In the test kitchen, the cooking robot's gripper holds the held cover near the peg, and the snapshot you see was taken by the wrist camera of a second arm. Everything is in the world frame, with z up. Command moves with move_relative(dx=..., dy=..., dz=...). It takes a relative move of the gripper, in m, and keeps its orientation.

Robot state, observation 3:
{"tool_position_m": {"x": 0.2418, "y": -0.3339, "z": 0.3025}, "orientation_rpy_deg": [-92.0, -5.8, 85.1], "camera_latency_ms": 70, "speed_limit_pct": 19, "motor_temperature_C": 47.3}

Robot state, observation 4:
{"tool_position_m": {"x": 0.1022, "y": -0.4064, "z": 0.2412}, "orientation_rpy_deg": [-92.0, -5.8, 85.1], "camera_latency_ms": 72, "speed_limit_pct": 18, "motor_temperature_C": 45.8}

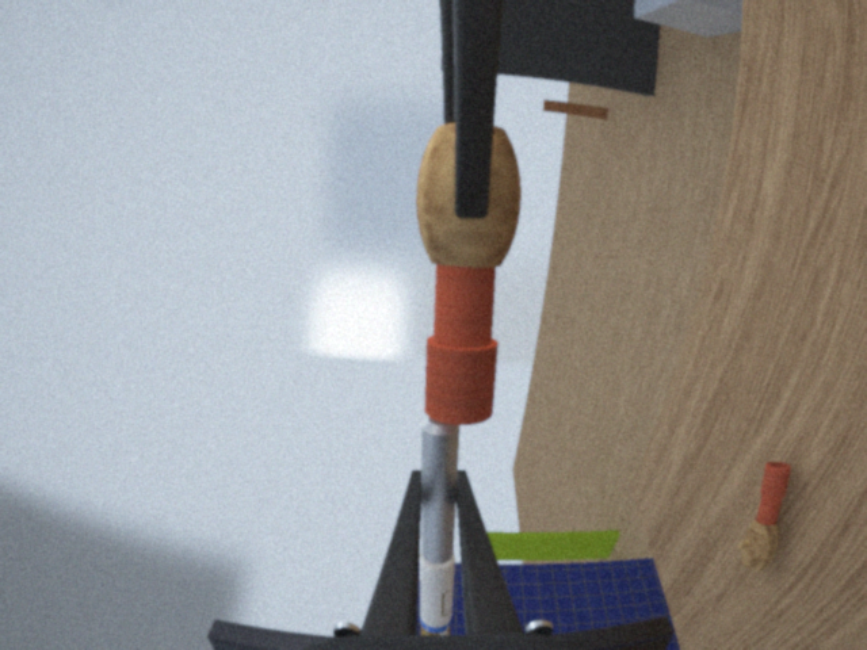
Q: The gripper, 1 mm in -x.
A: move_relative(dx=-0.0010, dy=0.0000, dz=0.0000)
